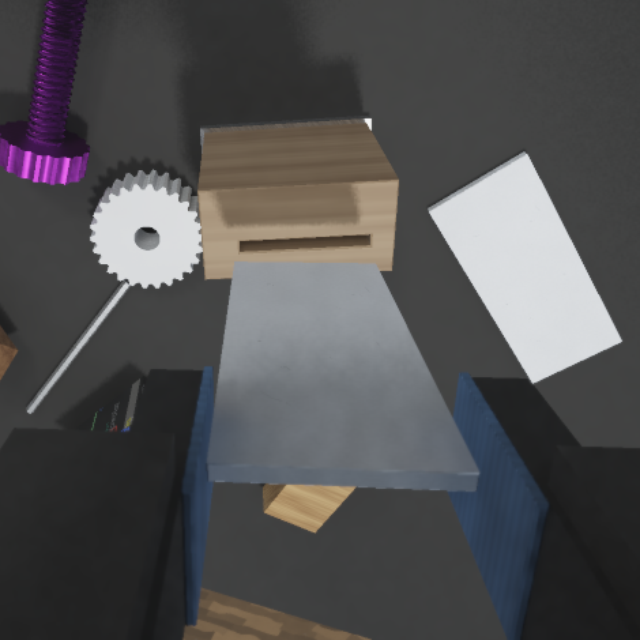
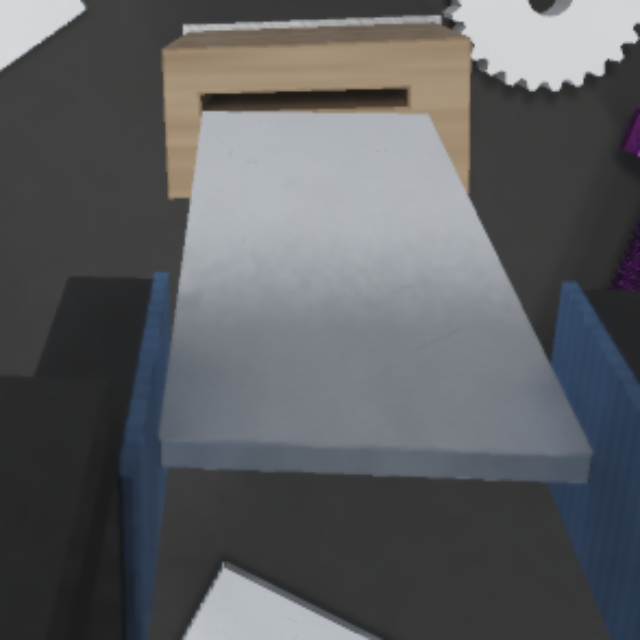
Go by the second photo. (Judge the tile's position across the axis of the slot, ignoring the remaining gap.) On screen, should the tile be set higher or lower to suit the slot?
higher
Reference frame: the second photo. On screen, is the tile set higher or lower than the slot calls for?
lower
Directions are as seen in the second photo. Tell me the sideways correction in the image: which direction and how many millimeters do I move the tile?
Left, 1.6 mm
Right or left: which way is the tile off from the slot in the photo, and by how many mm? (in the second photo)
Right, 1.6 mm
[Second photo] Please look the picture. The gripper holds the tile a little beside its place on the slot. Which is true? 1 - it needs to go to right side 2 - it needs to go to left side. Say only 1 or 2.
2
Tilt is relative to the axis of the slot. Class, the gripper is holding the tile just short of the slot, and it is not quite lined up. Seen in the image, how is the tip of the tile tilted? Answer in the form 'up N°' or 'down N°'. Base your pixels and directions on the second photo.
up 10°
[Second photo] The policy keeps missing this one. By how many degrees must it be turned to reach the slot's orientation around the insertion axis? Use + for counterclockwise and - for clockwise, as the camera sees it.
3°
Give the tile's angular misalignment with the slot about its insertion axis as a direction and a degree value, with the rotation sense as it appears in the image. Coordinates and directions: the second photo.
clockwise 3 deg
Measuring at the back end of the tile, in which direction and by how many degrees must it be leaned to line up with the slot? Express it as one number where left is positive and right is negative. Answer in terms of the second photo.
+2°
